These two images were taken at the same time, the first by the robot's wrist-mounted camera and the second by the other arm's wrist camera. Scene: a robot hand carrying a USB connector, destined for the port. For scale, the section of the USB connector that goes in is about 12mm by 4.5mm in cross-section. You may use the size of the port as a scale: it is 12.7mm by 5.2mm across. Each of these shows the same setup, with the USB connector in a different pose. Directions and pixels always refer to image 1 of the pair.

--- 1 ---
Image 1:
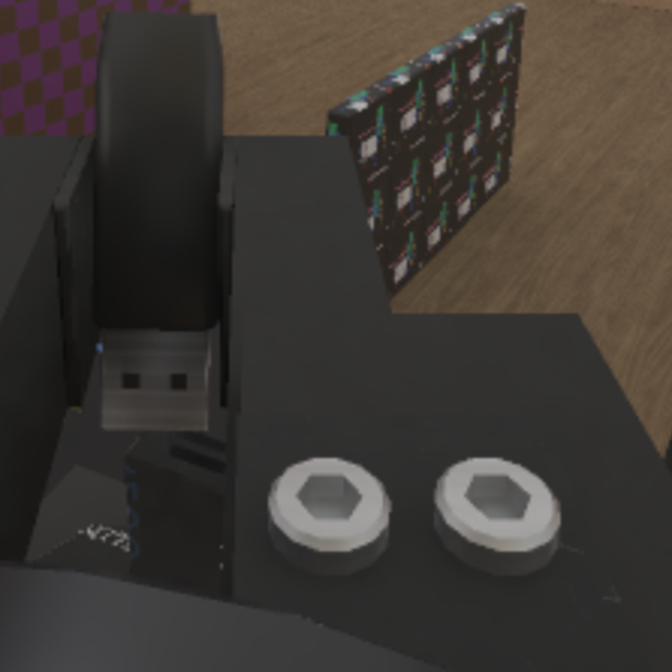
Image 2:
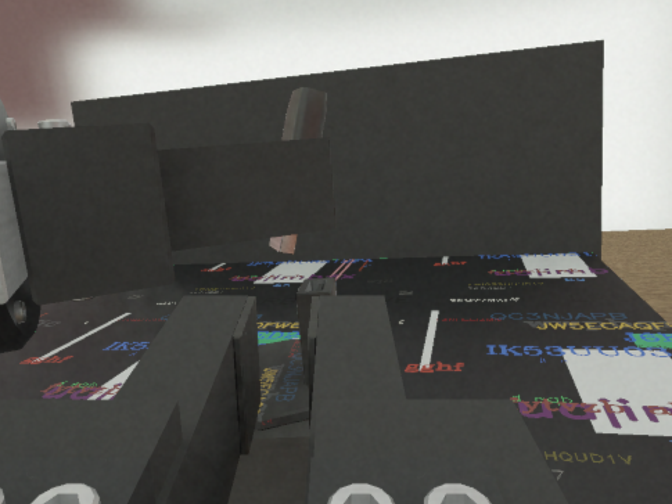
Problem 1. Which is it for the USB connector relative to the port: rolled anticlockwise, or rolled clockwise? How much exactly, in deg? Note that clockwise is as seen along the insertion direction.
26° anticlockwise
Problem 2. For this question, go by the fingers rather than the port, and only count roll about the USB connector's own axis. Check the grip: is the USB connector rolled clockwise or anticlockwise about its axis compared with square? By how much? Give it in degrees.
0°
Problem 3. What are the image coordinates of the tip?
[155, 423]
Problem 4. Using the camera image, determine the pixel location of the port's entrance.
[202, 450]

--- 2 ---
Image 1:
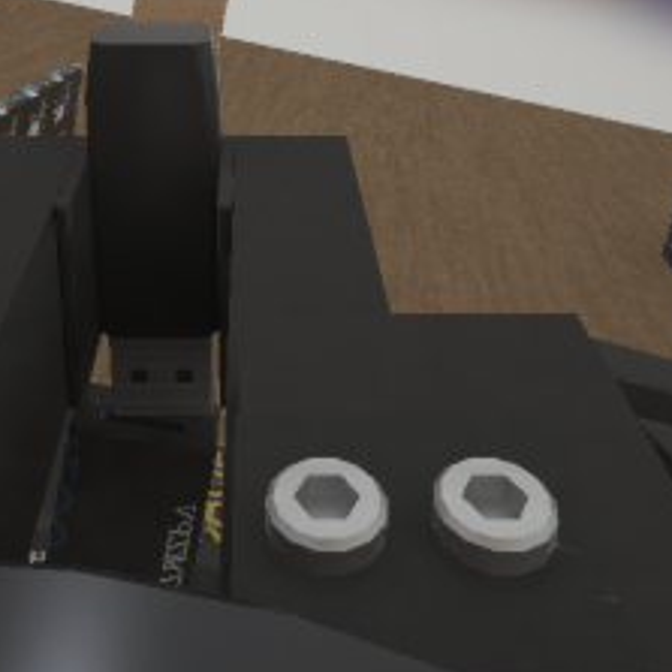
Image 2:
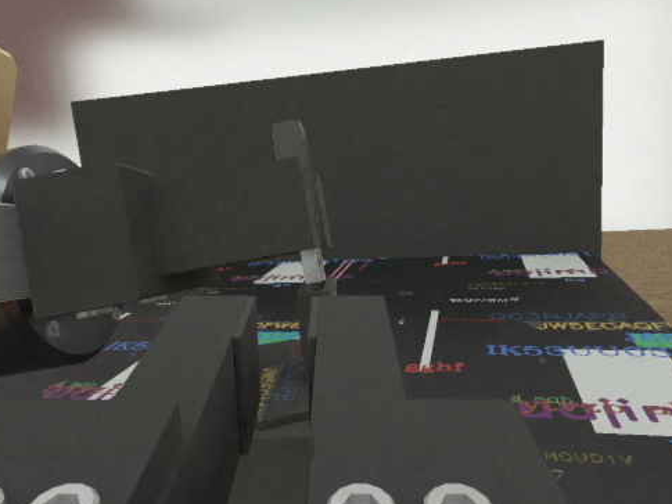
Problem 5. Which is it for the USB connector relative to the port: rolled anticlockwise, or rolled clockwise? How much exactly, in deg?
0°
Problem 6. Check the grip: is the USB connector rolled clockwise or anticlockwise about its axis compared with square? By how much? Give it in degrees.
0°
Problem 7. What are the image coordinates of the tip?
[164, 404]
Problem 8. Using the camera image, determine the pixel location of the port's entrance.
[147, 413]

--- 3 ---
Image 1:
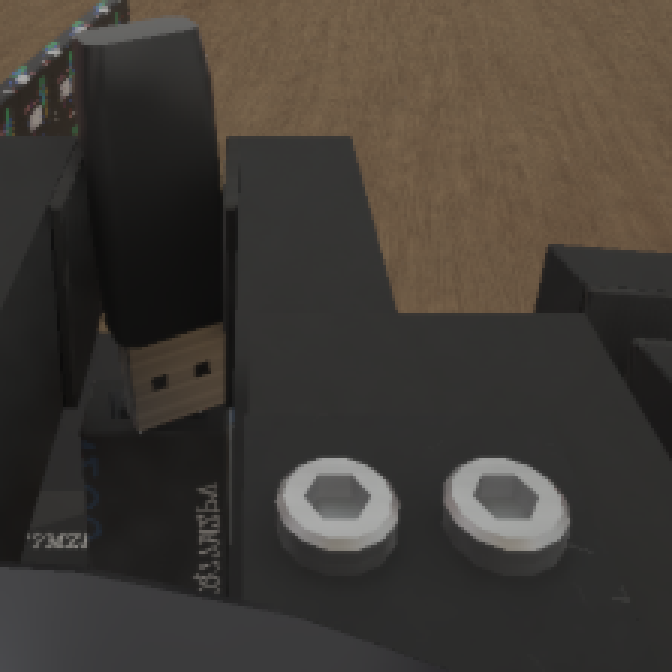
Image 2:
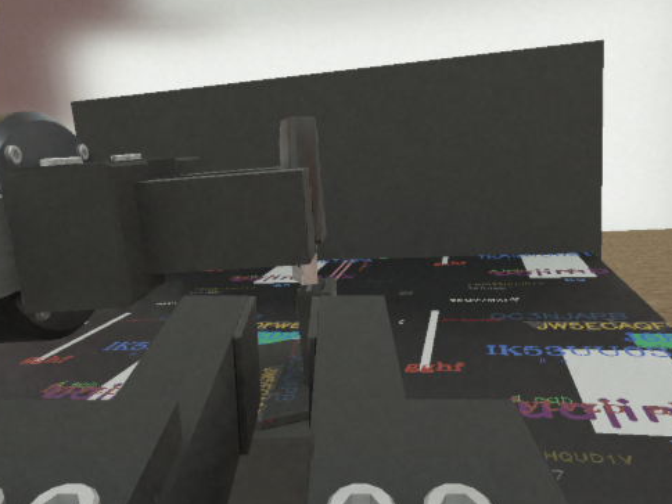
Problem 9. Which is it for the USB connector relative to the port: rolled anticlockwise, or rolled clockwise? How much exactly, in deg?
24° anticlockwise
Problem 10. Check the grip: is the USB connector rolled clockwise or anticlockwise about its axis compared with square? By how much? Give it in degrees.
24° anticlockwise
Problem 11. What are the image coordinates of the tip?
[179, 406]
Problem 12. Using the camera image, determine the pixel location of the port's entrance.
[157, 404]

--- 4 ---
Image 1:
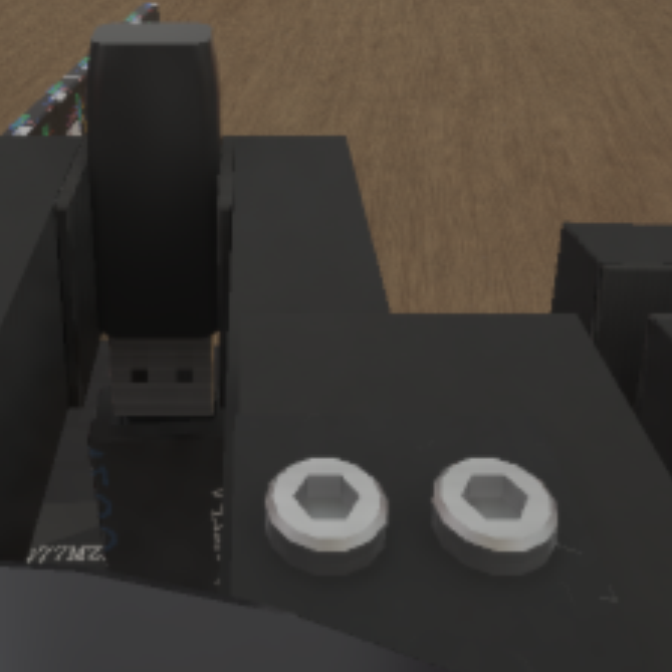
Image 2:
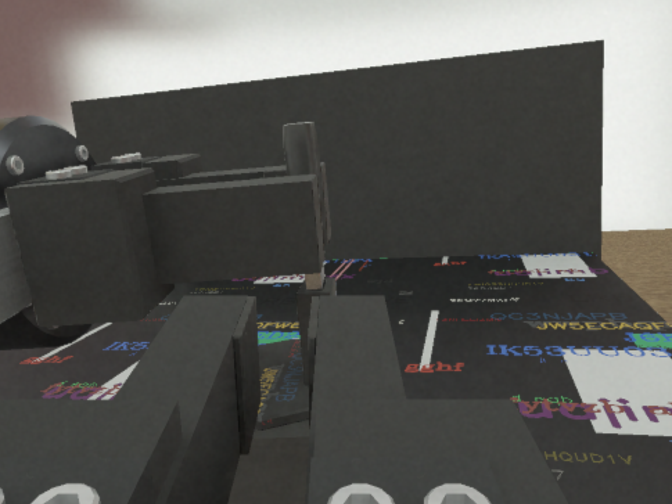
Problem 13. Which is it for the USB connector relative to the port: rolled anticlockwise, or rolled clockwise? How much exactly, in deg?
1° anticlockwise
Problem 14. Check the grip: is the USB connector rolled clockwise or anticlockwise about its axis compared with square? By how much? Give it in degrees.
0°
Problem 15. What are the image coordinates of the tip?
[164, 404]
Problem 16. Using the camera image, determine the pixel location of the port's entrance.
[164, 407]
